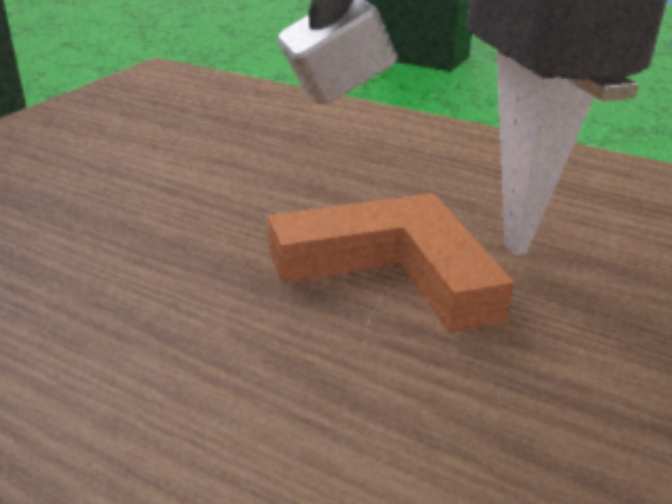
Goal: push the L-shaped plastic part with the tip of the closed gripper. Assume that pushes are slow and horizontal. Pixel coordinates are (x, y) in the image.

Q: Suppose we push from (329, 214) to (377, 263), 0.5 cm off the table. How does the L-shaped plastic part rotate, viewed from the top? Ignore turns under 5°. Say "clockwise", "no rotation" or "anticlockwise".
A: anticlockwise
